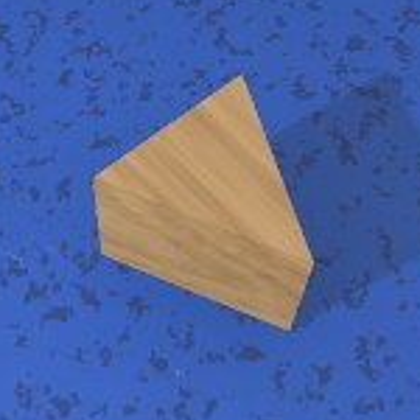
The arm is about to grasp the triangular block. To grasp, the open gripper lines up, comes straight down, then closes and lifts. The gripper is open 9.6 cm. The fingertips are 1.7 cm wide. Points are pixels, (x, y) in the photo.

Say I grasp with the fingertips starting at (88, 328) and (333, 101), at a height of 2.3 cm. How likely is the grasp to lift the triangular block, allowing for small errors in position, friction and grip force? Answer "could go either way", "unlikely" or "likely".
could go either way
